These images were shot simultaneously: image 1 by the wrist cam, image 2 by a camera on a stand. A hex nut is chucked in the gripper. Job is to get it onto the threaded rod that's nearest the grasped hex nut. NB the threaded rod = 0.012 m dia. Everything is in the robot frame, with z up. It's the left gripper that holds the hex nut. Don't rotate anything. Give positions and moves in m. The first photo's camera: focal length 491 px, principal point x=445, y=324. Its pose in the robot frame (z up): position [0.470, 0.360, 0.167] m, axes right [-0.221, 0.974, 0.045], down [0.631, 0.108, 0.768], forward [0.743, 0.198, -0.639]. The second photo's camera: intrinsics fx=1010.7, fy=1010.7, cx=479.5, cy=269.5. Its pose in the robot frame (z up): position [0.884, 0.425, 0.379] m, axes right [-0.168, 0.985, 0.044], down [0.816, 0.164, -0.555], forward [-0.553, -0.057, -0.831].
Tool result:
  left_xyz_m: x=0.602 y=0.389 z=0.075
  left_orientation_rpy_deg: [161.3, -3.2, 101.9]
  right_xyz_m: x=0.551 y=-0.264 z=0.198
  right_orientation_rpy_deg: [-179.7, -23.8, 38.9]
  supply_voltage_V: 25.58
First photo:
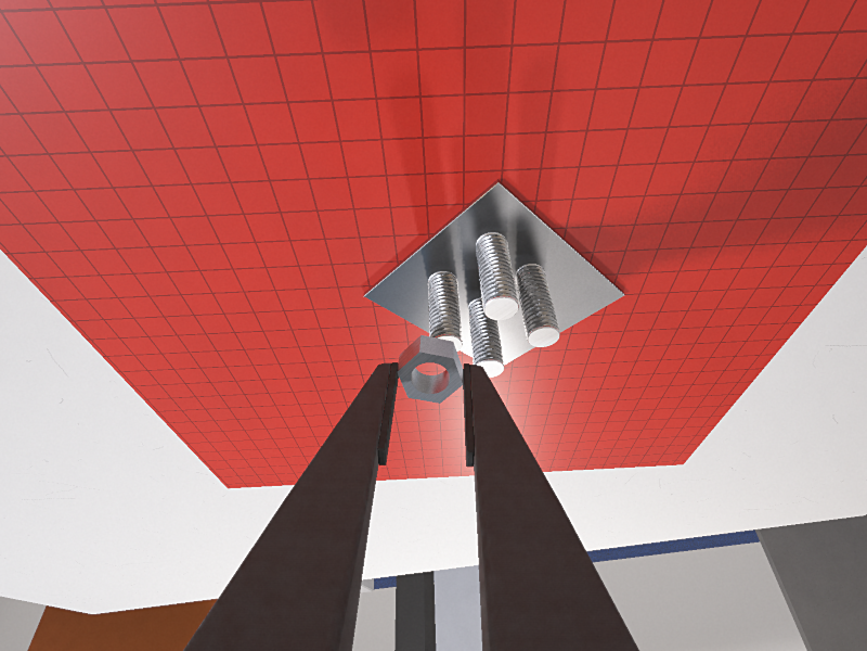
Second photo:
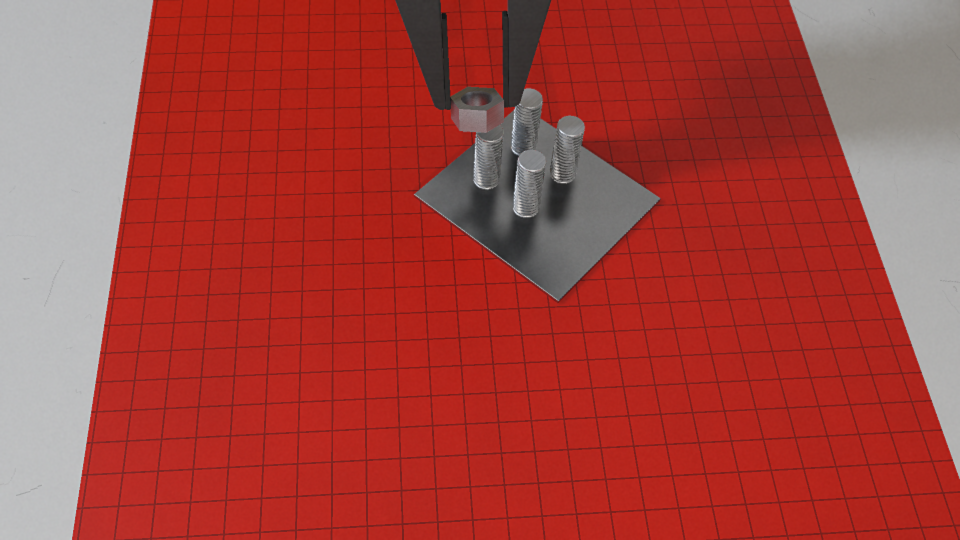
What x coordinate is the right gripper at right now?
0.551
